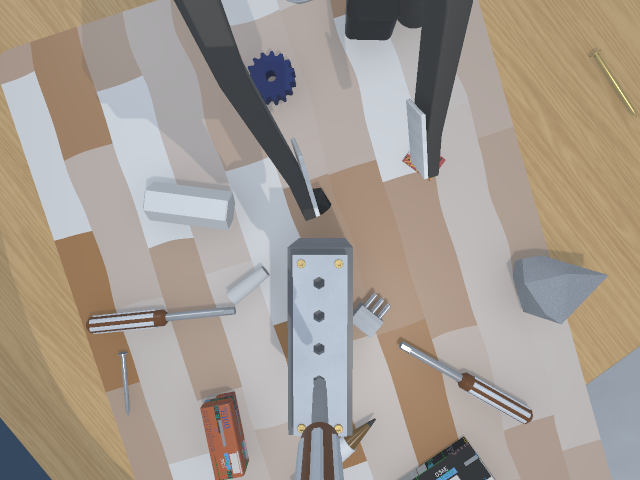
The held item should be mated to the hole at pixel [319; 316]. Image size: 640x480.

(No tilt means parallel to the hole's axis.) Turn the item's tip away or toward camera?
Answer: toward
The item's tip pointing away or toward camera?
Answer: away
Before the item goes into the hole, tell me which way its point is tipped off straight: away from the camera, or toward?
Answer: Away
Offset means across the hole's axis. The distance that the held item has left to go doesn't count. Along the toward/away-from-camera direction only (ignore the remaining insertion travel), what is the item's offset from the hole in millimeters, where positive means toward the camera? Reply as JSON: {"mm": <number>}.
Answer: {"mm": -28.4}
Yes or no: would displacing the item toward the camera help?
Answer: Yes
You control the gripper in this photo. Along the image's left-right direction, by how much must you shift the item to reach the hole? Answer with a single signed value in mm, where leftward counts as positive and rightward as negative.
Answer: +2.8 mm
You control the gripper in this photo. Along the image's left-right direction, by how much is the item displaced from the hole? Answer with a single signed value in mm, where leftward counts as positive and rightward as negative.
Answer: -2.8 mm
